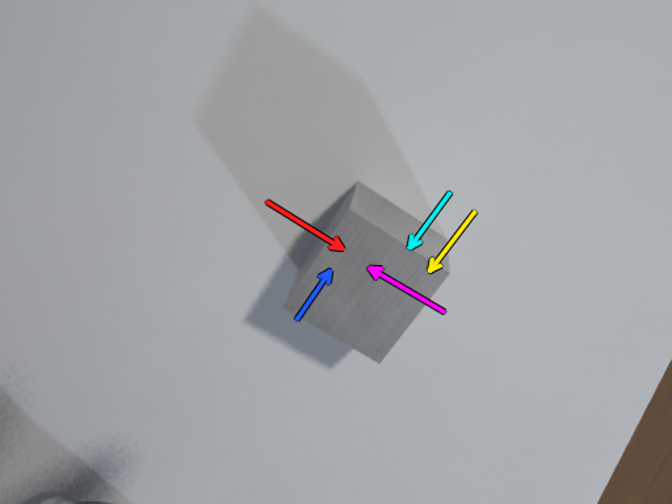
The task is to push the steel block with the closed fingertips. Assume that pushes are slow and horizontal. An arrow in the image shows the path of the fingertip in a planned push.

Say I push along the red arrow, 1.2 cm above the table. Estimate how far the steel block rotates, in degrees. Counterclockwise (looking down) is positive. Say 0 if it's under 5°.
0
